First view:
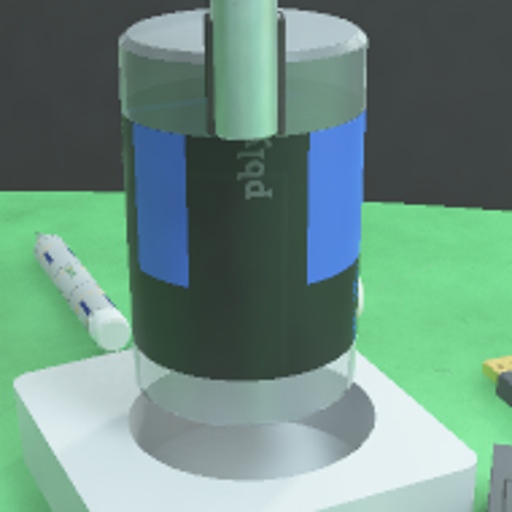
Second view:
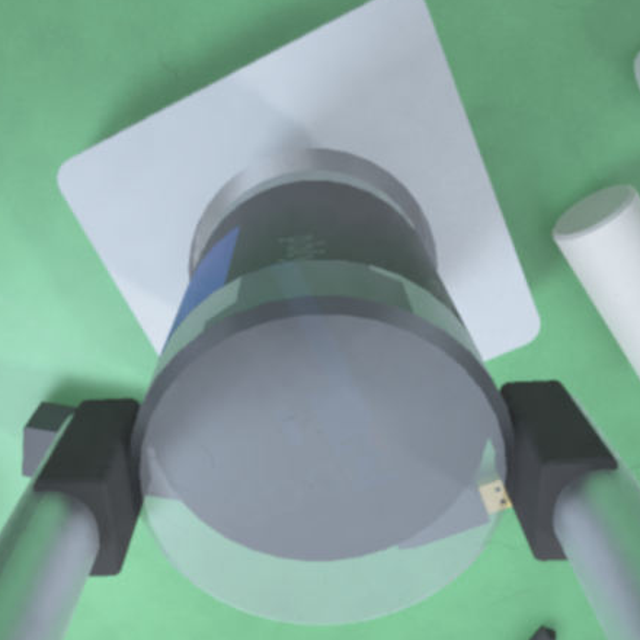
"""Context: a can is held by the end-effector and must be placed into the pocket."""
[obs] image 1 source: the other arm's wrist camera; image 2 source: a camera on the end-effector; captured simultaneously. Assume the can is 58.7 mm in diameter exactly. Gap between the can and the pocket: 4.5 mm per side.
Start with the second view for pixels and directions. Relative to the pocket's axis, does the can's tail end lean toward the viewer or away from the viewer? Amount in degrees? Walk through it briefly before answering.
If it were straight, the can would be seen about 18° from end-on
It's seen about 19° from end-on
Its tail end leans 19 - 18 = 1° away from the viewer, so its leading end points toward the viewer
=> away, 1 deg

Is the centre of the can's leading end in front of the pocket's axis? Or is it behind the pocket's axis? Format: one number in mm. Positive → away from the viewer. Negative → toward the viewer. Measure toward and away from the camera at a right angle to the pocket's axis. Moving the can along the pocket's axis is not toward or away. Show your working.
The second view: leading end at [312, 284], pocket at [312, 276]
The first view: leading end at [245, 375], pocket at [251, 413]
Let g be the gap along the axis, d the offset away from the second view's camera, and s the offset to the right in the second view
s ≈ -0.1 mm
In the second view it looks 2.0 mm out along the axis: 0.3 g + 0.95 d = 2.0
In the first view it looks 10.1 mm out along the axis: 0.87 g + 0.01 d + 0.5 s = 10.1
Solving: g = 11.7 mm, d = -1.6 mm
=> -1.6

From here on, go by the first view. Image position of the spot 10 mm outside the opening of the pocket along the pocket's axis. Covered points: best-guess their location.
[250, 380]

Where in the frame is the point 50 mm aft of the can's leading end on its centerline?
[243, 199]

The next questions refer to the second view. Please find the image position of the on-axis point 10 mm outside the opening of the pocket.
[313, 288]

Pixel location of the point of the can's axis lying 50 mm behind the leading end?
[316, 364]

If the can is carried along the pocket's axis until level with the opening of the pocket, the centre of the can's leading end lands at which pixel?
[312, 271]

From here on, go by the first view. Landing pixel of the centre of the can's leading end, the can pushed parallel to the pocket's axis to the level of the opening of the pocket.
[245, 413]
